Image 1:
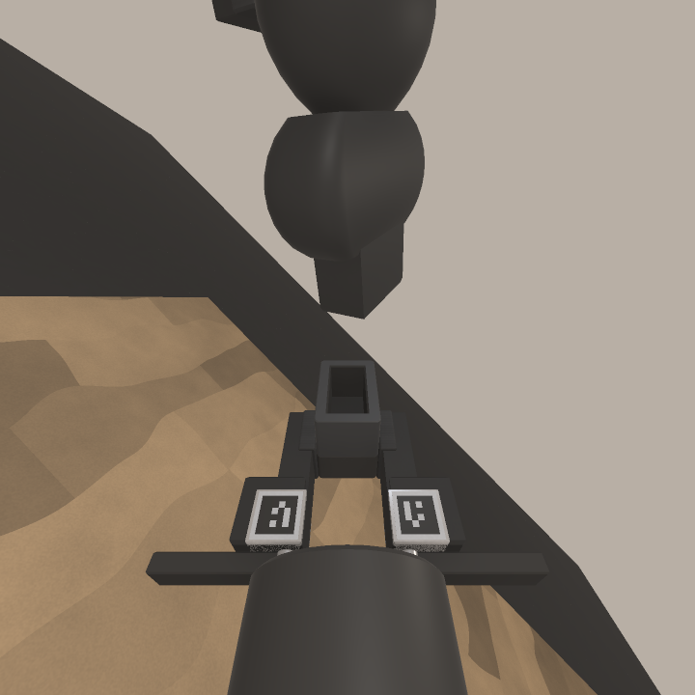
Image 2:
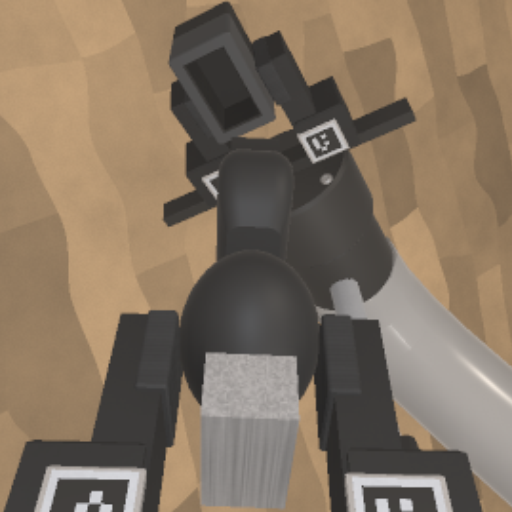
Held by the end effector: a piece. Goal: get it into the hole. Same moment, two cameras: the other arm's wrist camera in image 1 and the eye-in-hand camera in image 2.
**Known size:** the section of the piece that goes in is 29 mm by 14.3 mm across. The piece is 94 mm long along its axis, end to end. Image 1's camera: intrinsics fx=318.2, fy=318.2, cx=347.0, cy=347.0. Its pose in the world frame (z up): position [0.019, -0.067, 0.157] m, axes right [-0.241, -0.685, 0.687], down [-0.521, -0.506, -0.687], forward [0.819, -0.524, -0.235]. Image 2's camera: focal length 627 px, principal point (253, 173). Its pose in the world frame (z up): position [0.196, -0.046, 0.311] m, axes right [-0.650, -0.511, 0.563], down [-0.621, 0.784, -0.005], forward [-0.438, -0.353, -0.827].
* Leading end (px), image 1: (364, 295)
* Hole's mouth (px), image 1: (347, 386)
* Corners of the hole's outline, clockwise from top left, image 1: (331, 366), (363, 366), (367, 412), (327, 412)
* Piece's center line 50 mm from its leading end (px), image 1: (355, 95)
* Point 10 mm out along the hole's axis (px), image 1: (347, 367)
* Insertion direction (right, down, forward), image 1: [0.00, 0.84, 0.54]
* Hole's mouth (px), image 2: (223, 91)
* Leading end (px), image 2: (253, 174)
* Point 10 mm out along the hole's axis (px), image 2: (223, 104)
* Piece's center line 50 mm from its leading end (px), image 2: (250, 295)
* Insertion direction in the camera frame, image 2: [-0.04, -0.55, 0.83]
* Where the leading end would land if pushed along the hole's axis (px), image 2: (248, 106)
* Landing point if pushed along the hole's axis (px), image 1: (361, 403)
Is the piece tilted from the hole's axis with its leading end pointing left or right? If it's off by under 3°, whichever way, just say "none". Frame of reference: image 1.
Right
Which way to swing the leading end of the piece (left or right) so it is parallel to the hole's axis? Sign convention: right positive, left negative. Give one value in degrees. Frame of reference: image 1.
-4
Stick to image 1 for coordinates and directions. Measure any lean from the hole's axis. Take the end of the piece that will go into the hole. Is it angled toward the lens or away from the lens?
Away from the lens
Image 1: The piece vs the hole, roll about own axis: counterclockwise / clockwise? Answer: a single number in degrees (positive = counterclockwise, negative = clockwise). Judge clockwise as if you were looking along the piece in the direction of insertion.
-29
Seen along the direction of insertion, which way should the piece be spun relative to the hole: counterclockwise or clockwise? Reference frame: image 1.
It should be spun counterclockwise.
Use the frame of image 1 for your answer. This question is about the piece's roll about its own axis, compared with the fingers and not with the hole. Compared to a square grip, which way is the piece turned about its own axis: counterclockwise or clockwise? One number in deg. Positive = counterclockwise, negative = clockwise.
-2
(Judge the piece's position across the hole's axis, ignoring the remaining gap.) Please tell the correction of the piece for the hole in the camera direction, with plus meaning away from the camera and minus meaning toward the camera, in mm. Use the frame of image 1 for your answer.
+9.8 mm
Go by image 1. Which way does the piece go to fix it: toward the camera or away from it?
Away from the camera, 9.8 mm.
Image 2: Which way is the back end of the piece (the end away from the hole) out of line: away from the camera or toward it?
Away from the camera
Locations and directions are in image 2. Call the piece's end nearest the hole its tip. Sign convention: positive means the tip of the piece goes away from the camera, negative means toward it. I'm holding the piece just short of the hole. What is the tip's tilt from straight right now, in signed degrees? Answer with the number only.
-4
